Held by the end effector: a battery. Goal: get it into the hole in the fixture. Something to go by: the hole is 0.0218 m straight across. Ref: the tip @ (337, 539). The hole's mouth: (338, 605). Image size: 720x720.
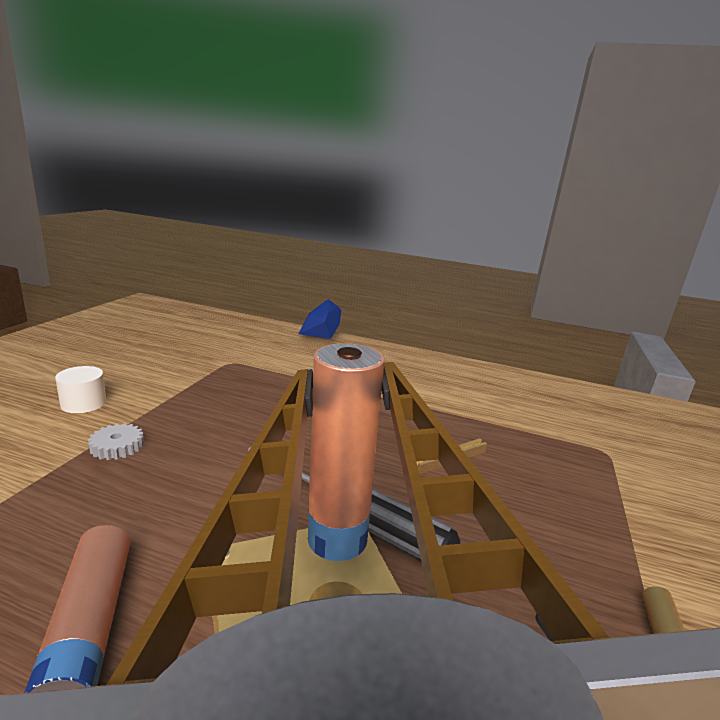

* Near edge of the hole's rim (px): (335, 632)
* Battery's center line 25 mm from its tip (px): (341, 480)
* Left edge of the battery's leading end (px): (307, 536)
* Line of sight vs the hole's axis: 40°
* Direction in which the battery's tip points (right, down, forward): [-0.07, 0.92, 0.39]
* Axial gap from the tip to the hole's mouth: 29 mm
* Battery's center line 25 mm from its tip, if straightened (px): (342, 480)
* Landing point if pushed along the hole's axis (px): (332, 598)
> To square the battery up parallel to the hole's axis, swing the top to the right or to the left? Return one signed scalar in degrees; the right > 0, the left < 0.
+1
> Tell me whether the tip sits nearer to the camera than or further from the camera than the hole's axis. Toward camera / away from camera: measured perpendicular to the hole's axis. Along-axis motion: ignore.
Further
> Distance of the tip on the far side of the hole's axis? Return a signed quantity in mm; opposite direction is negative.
+3
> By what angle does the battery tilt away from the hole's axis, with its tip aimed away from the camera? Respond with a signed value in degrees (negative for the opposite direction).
0
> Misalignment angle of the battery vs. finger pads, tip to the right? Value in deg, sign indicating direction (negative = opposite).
-8
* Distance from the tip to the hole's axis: 4 mm
